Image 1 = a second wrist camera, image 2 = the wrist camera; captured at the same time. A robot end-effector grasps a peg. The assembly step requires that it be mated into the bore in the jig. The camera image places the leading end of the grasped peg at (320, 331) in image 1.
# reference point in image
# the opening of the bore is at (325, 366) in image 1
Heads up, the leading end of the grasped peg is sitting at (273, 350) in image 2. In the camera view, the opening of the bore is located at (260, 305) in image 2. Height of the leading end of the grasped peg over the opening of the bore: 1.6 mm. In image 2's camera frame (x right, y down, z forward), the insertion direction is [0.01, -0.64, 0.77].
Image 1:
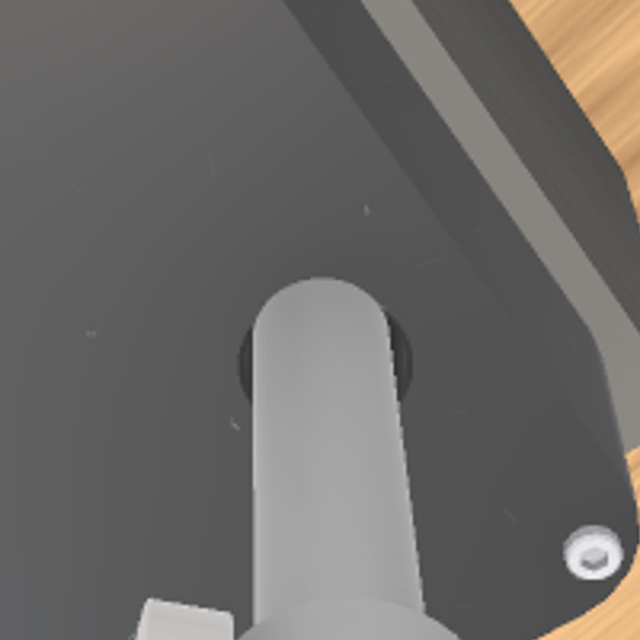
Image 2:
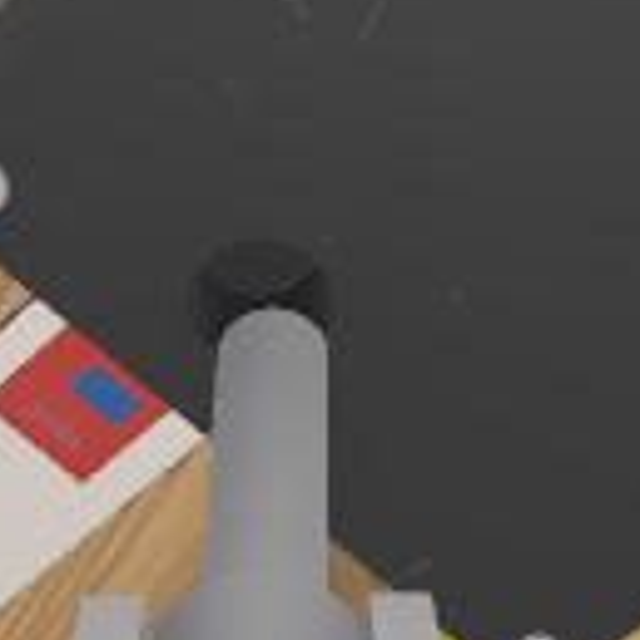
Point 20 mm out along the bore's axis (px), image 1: (326, 520)
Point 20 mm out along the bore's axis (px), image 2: (259, 418)
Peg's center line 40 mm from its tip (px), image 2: (261, 619)
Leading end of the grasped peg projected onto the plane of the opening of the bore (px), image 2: (273, 342)
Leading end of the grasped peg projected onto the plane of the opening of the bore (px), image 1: (320, 321)
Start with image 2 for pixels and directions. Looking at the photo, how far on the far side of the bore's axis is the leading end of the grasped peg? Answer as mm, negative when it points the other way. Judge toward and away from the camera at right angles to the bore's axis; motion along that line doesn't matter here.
+3.9
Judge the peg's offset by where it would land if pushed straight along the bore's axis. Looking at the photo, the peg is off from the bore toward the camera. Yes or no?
No
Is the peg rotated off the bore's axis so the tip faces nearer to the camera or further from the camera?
Nearer
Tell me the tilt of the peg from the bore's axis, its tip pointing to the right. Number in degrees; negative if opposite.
+1
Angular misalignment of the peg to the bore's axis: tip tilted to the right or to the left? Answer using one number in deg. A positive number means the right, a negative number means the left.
+1
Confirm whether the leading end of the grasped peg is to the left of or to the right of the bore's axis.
Right
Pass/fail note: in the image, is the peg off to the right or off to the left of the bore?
Off to the right
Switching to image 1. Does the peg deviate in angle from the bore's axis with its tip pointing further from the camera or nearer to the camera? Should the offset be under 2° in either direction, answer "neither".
neither
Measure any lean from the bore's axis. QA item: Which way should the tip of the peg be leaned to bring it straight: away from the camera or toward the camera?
The tip should be leaned 2° toward the camera.
